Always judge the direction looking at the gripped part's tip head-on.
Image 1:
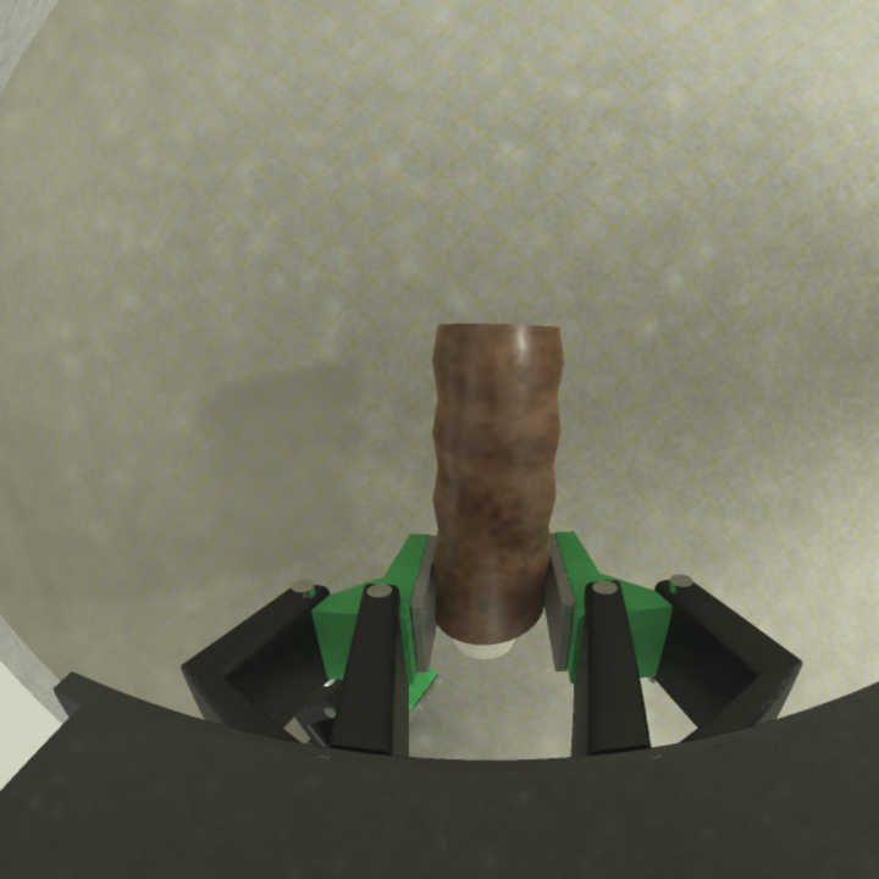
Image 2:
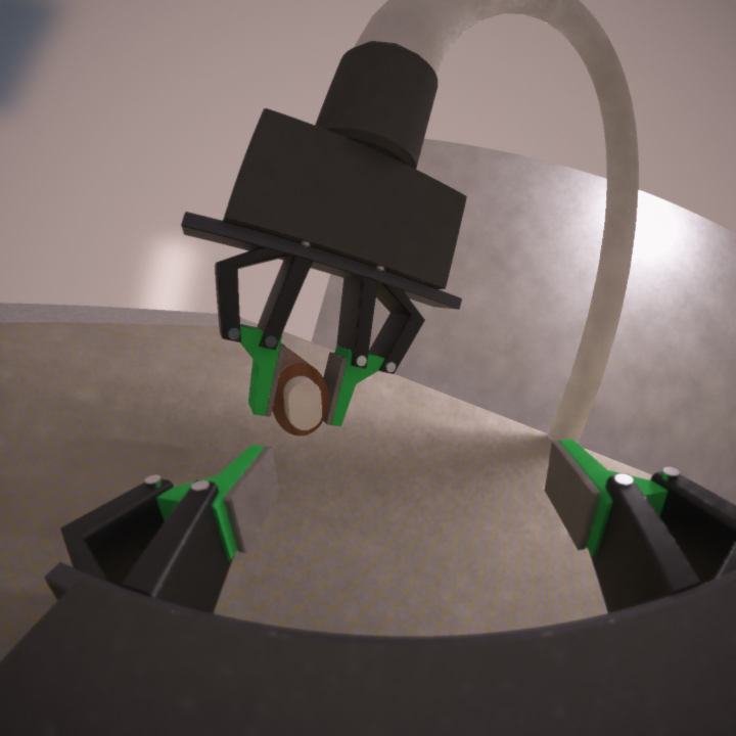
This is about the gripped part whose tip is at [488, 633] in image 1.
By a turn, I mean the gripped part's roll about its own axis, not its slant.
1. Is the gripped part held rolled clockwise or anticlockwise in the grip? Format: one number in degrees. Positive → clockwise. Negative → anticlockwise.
-17
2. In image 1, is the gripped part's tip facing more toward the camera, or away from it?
away
